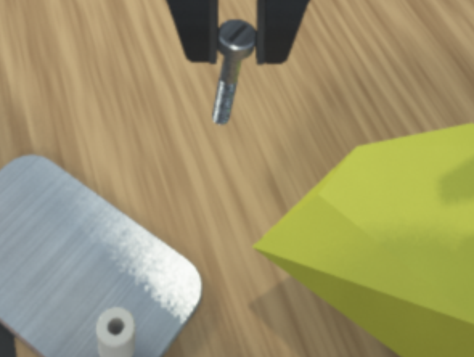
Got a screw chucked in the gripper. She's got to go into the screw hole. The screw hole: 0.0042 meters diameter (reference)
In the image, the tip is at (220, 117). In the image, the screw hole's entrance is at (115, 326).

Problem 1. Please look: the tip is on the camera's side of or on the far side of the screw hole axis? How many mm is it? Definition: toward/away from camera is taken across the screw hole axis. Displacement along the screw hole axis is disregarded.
Far side, 3 mm
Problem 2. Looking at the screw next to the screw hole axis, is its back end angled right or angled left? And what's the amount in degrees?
Right, 1 deg
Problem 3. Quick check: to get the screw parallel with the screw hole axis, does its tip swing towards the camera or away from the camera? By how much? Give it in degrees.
Towards, 3 deg
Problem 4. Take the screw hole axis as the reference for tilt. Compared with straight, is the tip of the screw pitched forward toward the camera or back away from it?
The tip is pitched back away from the camera.
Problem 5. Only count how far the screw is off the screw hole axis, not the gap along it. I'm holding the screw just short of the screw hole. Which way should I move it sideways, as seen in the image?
Left.
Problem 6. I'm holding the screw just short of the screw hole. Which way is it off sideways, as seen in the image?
Right.
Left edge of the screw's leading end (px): (211, 117)
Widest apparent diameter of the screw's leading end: 18 px
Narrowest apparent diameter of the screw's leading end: 15 px
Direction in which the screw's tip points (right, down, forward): [-0.12, 0.66, 0.74]
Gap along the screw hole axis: 86 mm
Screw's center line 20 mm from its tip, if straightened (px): (233, 38)
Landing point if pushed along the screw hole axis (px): (190, 313)
